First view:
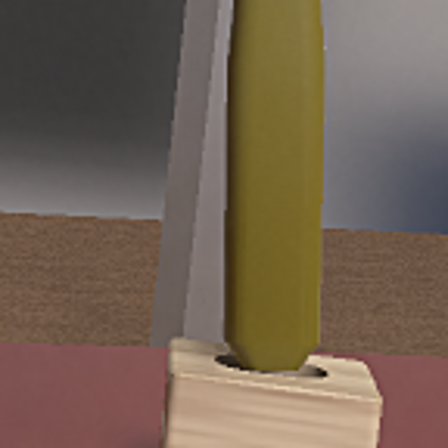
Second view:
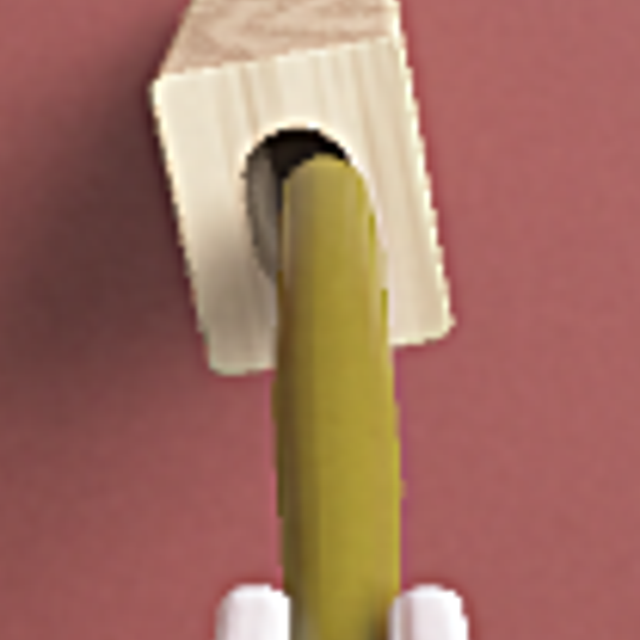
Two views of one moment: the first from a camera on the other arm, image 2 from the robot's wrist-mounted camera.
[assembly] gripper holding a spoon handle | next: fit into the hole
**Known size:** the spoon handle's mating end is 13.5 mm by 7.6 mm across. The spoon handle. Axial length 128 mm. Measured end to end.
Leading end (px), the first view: [270, 366]
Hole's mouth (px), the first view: [271, 366]
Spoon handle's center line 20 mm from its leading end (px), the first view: [273, 229]
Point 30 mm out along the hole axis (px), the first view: [294, 163]
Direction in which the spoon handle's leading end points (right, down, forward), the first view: [0.01, 1.00, 0.08]
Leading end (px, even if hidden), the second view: [333, 212]
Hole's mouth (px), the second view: [304, 213]
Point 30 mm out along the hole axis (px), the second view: [297, 324]
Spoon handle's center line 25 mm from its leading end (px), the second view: [335, 329]
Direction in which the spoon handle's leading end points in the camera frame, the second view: [-0.04, -0.41, 0.91]
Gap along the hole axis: 1 mm
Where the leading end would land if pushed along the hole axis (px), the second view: [333, 210]
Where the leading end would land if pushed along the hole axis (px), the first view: [270, 370]

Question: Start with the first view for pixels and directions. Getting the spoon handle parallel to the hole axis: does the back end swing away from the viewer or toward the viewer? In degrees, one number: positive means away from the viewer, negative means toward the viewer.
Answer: 0

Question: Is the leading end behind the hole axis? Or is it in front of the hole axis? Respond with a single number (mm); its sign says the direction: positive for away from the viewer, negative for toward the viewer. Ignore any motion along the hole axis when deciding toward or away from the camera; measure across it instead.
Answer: -3

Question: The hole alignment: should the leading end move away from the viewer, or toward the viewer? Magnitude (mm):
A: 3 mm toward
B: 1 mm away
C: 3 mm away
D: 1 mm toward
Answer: C

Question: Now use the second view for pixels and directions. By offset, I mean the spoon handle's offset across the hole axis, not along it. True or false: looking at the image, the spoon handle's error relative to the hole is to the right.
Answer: True

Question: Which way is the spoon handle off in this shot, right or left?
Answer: It's off to the right.
